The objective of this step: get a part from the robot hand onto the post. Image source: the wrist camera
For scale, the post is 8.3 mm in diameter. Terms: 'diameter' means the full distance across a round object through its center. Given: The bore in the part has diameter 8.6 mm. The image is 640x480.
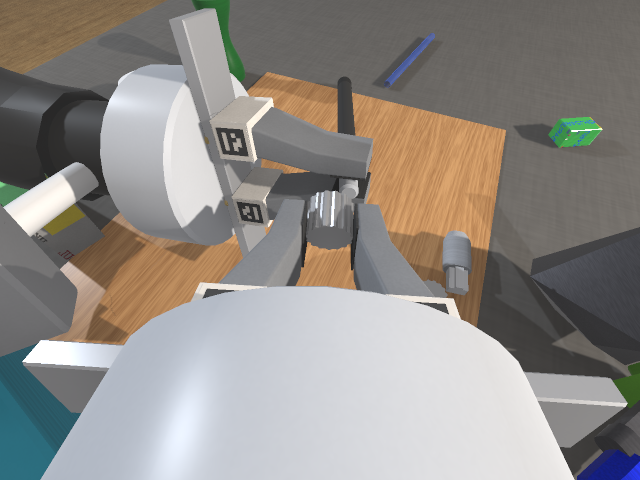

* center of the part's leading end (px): (331, 204)
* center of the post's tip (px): (348, 193)
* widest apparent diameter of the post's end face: 15 px
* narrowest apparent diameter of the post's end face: 11 px
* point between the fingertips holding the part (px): (330, 223)
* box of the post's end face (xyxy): [341, 187, 356, 199]
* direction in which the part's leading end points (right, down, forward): [0.05, -0.84, 0.53]
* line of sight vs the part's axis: 54°
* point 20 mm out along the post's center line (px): (350, 226)
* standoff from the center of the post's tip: 5.5 mm
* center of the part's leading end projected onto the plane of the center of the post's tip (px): (331, 196)
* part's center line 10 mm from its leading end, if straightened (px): (330, 220)

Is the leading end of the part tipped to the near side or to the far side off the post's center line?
near side

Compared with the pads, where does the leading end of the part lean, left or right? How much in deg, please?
0°

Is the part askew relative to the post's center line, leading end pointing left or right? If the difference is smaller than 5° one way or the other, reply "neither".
neither

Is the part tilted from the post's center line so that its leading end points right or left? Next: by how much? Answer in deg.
right, 2°

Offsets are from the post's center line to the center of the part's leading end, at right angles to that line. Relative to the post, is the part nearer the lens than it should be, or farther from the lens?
Farther

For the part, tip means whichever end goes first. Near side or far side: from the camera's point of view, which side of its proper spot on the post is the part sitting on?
Far side

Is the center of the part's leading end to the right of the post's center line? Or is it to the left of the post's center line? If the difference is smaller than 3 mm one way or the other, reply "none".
left

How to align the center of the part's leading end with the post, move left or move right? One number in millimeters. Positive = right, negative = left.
7.4
